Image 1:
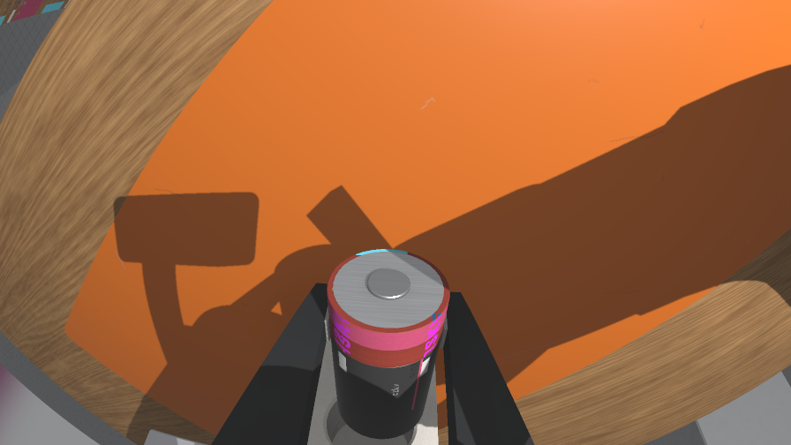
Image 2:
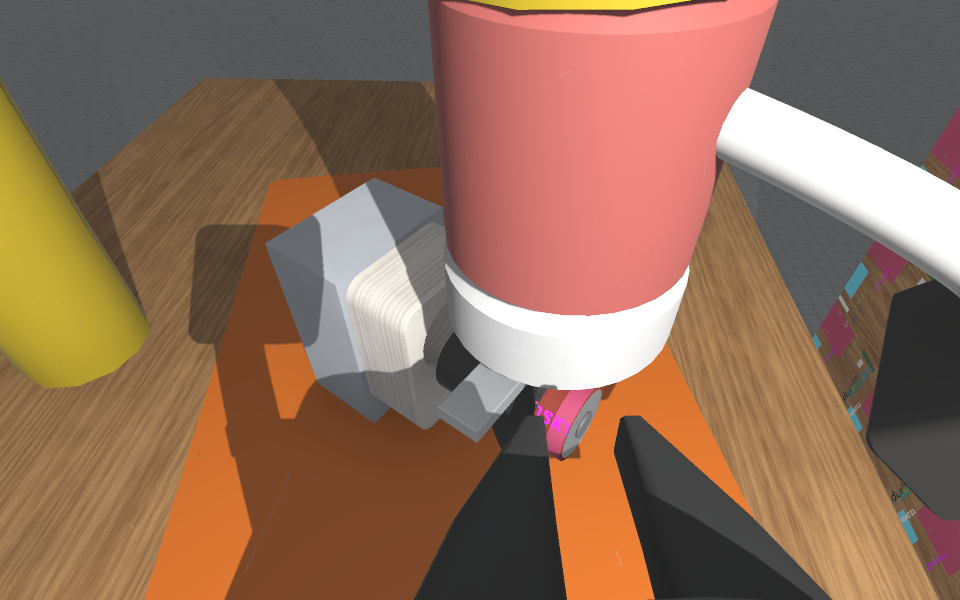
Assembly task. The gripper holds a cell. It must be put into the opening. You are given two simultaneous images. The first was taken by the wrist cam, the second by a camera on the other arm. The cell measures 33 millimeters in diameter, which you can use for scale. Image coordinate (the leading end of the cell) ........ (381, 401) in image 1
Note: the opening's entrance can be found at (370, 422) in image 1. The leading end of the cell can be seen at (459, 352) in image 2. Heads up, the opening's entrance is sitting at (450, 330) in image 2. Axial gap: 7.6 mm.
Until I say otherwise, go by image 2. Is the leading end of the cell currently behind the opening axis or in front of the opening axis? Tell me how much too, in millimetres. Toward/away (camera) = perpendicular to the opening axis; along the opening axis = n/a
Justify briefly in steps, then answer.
Image 2: tip at (459, 352), opening at (450, 330)
Image 1: tip at (381, 401), opening at (370, 422)
Let g be the gap along the axis, d the offset away from image 2's camera, and s the offset downward in image 2
s ≈ 6.2 mm
In image 2 it looks 8.0 mm out along the axis: 0.89 g + 0.46 d - 0.01 s = 8.0
In image 1 it looks 8.4 mm out along the axis: 0.45 g + 0.77 d + 0.45 s = 8.4
Solving: g = 7.6 mm, d = 2.9 mm
So: Behind, 2.9 mm
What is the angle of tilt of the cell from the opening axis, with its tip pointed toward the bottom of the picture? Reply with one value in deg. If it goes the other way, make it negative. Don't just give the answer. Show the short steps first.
Tip at (459, 352)
50 mm back along its center line: (558, 409)
If it were straight, that would be at (558, 409)
The difference has a component of 0.0 px toward the top of the picture
At about 2.54 px/mm, that's 0.0 / 2.54 = 0.0 mm
Its rear end leans asin(0.0 / 50) = 0° that way
So: 0
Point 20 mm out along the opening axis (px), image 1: (370, 396)
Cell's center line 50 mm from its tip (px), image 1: (386, 313)
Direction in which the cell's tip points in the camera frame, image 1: [-0.06, 0.83, 0.55]
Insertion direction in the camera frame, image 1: [-0.06, 0.83, 0.55]
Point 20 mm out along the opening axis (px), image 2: (487, 351)
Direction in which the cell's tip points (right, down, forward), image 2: [-0.80, -0.41, 0.44]
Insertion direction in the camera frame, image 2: [-0.80, -0.41, 0.44]
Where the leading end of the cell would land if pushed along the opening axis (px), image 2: (446, 344)
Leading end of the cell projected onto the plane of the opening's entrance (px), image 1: (380, 410)
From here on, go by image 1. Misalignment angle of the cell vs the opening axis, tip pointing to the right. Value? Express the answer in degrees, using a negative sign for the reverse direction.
0
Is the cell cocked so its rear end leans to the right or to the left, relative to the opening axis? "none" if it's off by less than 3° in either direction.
none
